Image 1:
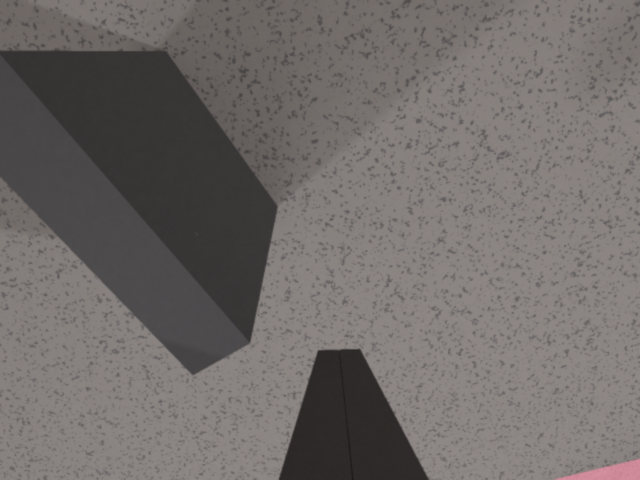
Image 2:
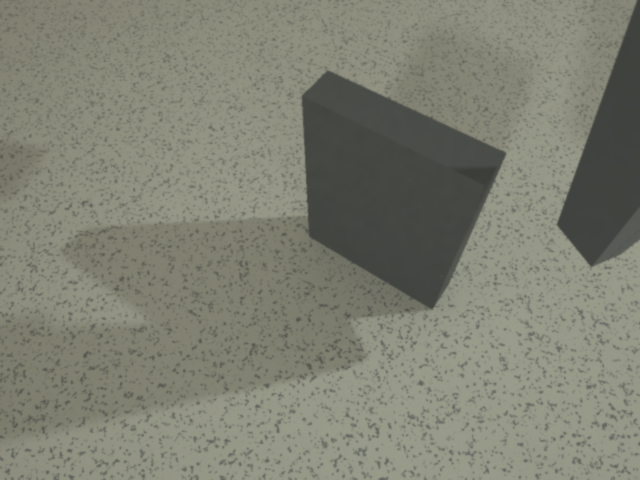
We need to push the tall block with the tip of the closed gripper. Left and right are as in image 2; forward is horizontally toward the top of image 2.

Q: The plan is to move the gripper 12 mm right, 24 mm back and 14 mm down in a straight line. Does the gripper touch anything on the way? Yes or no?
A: No
